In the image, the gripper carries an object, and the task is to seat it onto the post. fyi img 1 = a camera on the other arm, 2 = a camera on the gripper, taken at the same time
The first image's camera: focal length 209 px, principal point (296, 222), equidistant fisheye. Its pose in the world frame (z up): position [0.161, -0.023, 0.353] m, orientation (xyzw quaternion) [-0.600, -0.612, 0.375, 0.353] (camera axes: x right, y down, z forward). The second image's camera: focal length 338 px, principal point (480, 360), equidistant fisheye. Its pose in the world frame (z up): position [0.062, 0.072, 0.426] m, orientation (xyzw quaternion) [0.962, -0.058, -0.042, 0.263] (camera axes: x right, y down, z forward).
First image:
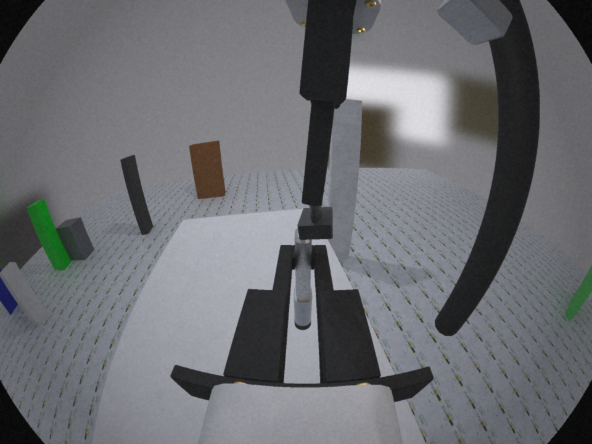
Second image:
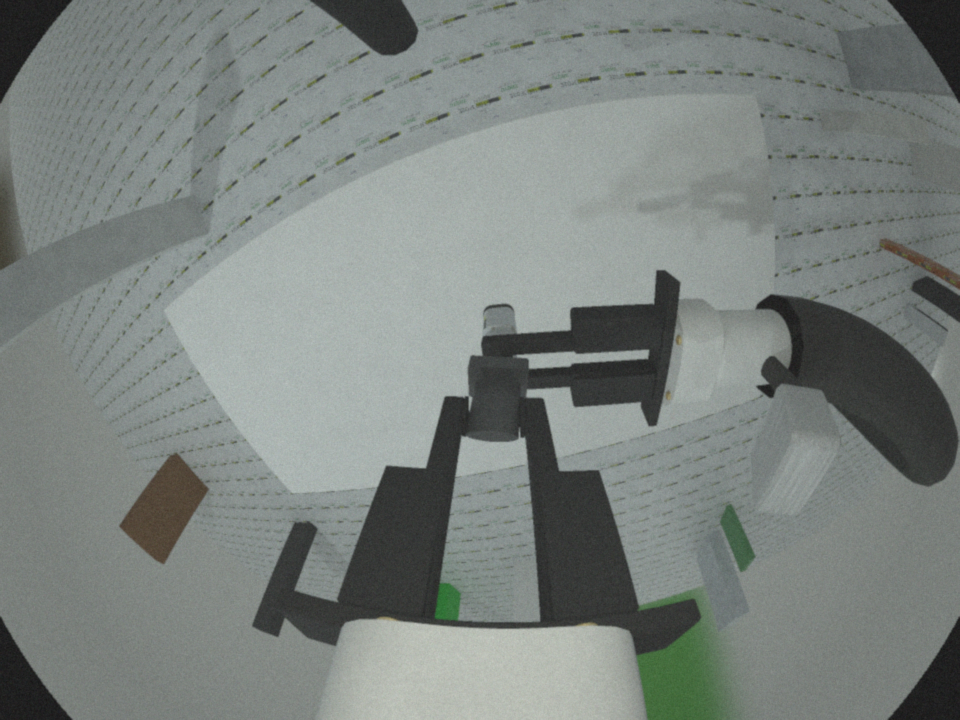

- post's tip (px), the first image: (303, 231)
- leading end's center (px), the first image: (317, 228)
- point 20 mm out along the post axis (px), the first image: (303, 201)
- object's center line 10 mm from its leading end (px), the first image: (316, 213)
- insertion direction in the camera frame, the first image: [0.02, 0.87, 0.48]
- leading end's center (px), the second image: (498, 372)
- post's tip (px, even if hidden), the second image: (501, 384)
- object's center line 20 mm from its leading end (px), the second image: (495, 401)
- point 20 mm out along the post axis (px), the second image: (502, 409)
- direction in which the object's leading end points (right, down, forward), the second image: [0.11, -0.59, 0.80]
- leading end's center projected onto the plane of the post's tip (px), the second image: (498, 369)
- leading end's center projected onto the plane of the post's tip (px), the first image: (317, 231)

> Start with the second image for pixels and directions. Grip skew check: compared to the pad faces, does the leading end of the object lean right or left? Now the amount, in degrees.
4° right

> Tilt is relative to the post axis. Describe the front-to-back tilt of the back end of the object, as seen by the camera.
Leaning away from the camera

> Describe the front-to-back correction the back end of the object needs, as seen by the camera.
Leaning toward the camera

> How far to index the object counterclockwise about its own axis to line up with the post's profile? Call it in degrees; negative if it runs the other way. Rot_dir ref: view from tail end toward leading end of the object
7

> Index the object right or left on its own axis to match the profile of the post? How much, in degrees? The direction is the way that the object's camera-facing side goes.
7° left

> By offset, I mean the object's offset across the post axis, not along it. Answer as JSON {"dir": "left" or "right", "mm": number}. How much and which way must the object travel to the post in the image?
{"dir": "right", "mm": 1.0}

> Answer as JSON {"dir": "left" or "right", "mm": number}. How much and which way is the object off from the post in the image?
{"dir": "left", "mm": 1.0}

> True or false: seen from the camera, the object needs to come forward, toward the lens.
False

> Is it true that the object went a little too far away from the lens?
No

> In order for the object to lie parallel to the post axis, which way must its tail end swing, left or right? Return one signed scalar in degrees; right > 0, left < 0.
5

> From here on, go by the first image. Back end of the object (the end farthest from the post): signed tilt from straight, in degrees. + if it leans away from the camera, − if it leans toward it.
5°

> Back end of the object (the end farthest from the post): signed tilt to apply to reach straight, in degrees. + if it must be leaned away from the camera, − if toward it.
-5°
